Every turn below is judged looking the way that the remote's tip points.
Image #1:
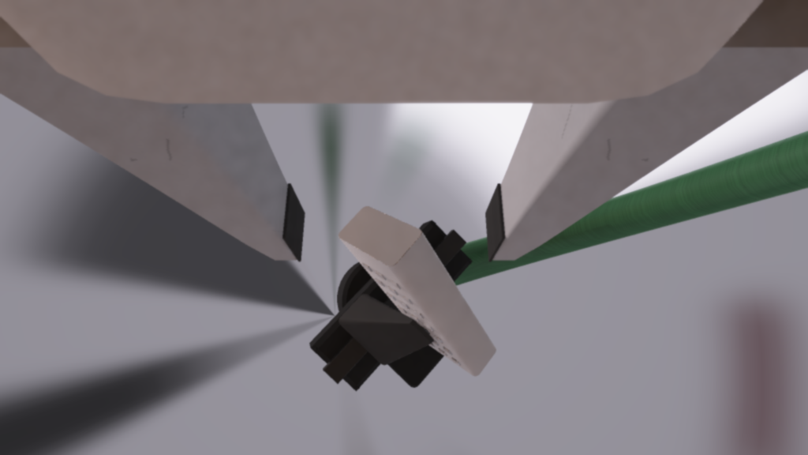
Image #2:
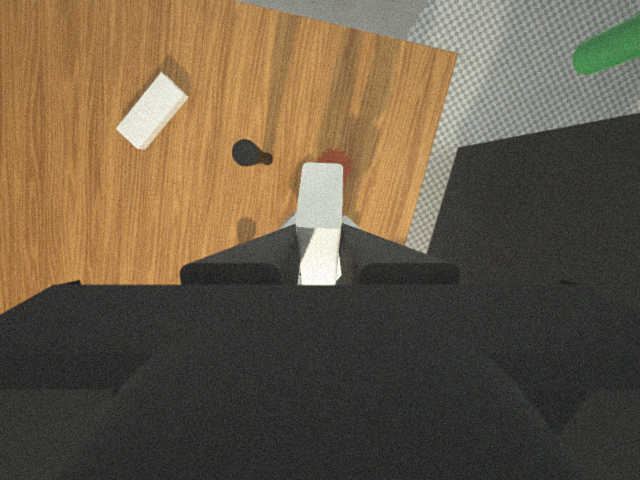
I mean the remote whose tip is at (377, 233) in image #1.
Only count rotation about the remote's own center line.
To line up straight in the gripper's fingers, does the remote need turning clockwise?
No
